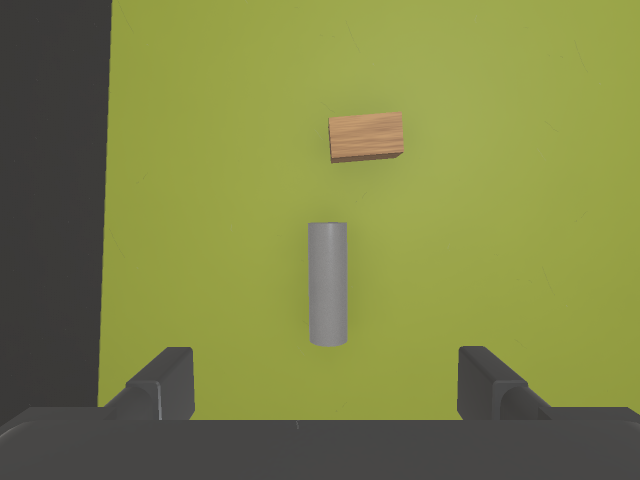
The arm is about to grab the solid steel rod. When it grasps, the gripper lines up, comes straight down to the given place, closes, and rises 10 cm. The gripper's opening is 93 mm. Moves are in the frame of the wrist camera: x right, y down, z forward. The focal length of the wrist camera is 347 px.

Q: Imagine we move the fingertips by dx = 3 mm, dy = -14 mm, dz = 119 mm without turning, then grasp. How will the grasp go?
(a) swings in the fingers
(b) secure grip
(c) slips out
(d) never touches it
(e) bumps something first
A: d

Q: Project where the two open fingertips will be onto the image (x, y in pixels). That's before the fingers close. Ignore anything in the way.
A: [260, 290] and [394, 290]
